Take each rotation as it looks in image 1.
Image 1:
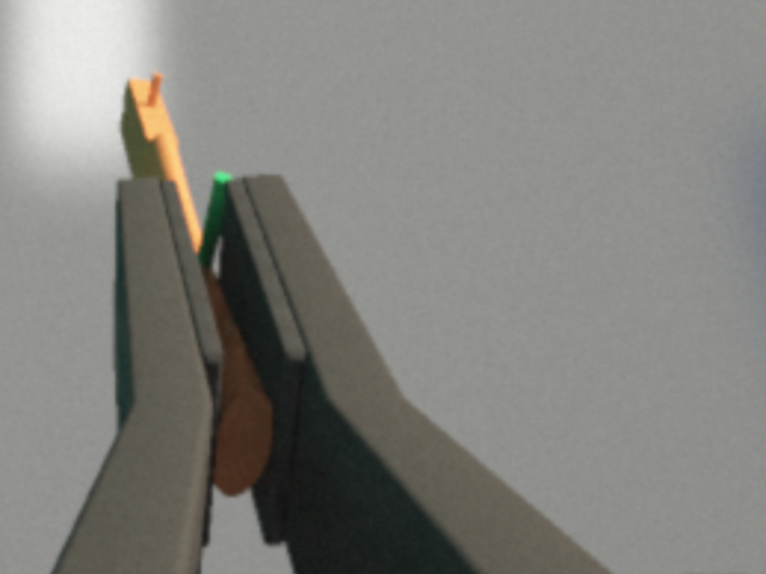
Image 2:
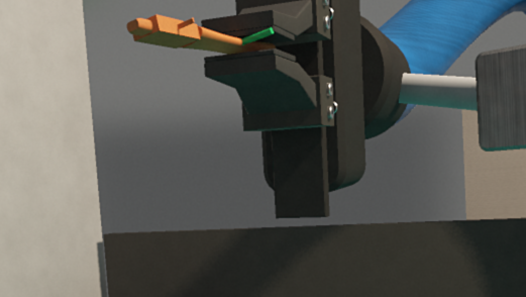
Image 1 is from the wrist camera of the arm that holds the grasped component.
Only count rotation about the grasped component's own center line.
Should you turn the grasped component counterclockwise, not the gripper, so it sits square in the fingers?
Yes
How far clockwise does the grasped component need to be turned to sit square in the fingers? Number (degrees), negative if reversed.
-11
